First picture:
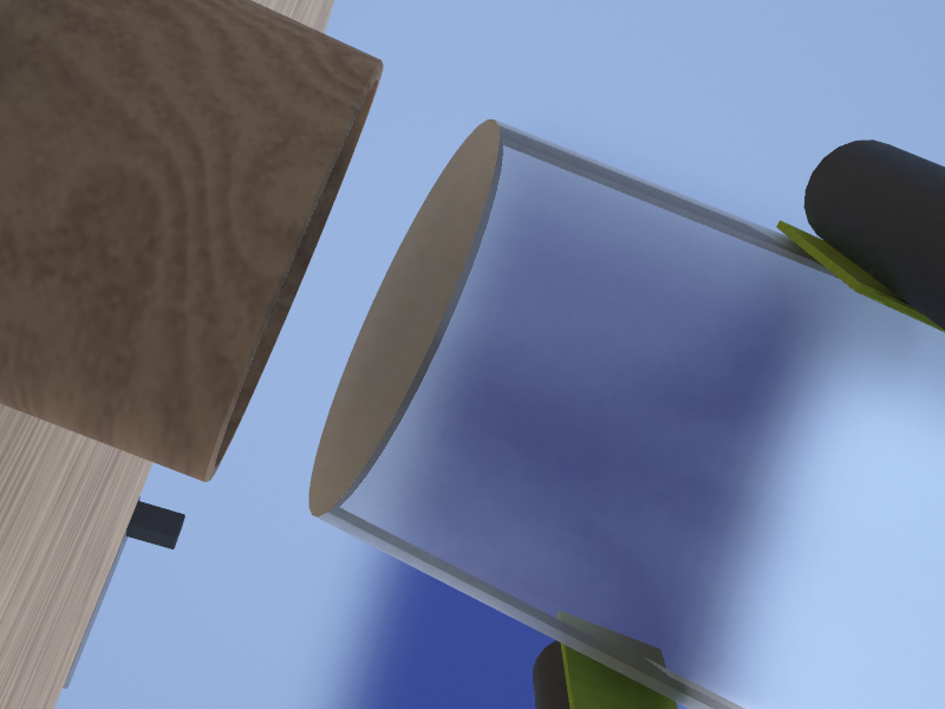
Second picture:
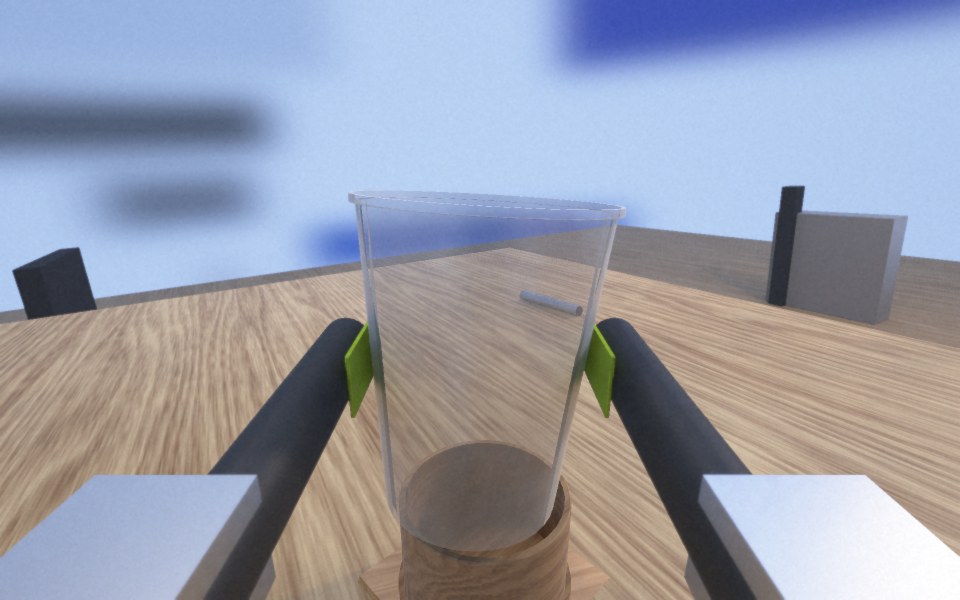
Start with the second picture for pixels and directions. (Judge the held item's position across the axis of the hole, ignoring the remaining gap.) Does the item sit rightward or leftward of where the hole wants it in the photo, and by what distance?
Leftward, 4.6 mm
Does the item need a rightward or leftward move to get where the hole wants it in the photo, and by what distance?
Rightward, 4.6 mm
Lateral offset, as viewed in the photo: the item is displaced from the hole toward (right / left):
Left
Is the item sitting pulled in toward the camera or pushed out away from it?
Pulled in toward the camera, 13.5 mm.
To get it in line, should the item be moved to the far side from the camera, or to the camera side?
To the far side from the camera, 13.5 mm.
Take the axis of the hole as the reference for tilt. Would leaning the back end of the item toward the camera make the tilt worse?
No
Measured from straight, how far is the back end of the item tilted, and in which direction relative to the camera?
4°, away from the camera
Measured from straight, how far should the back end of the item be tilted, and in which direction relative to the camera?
4°, toward the camera
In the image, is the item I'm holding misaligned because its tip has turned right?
No
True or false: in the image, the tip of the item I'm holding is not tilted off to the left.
False
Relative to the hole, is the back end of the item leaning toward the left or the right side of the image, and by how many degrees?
Toward the right side, 3 degrees
